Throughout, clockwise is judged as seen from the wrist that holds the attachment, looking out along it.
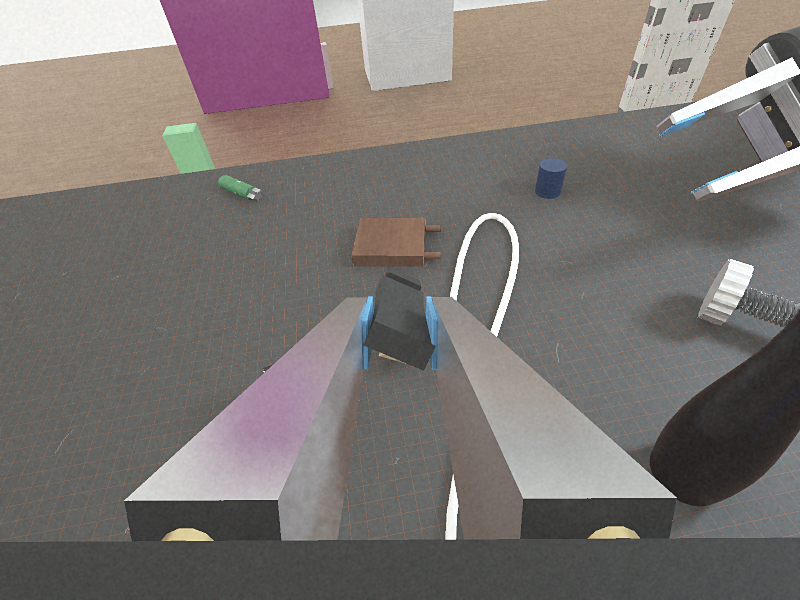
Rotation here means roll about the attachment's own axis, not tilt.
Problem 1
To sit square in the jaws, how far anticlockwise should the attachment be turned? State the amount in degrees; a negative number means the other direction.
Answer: 25
